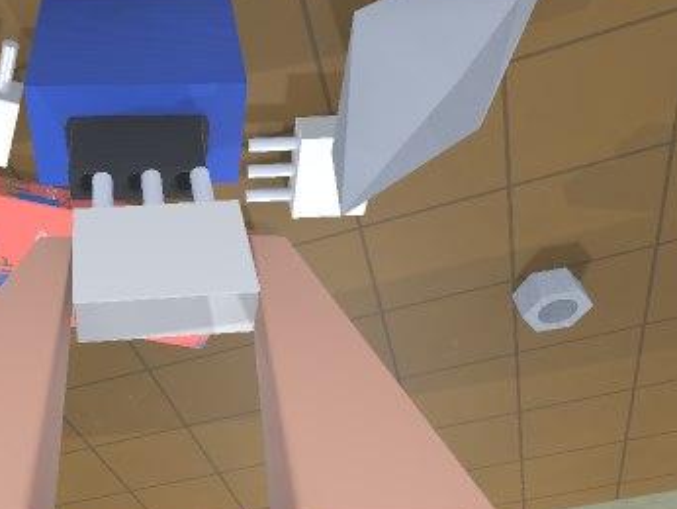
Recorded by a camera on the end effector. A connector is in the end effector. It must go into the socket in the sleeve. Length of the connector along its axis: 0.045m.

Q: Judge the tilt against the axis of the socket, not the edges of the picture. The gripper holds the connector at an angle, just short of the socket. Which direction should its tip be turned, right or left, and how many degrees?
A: Right, 3 degrees

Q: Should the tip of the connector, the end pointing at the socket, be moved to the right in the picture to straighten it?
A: Yes

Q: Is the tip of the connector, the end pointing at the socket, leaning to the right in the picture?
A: No

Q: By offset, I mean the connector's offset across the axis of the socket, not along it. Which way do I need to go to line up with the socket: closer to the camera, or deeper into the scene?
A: Deeper into the scene.

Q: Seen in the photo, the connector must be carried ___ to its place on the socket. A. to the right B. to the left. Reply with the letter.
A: B

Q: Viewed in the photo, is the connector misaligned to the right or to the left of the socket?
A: Right

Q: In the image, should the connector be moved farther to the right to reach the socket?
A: No
